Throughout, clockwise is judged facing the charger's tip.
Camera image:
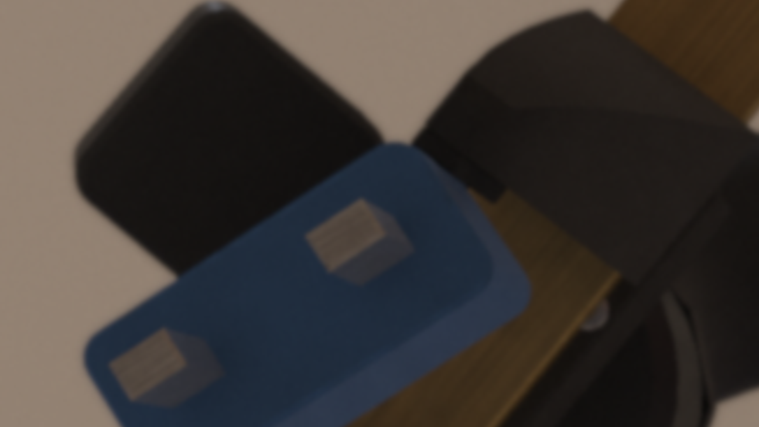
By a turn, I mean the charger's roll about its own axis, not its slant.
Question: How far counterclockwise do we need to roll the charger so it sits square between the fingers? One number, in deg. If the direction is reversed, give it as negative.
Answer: 18

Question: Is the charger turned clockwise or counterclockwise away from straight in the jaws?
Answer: clockwise
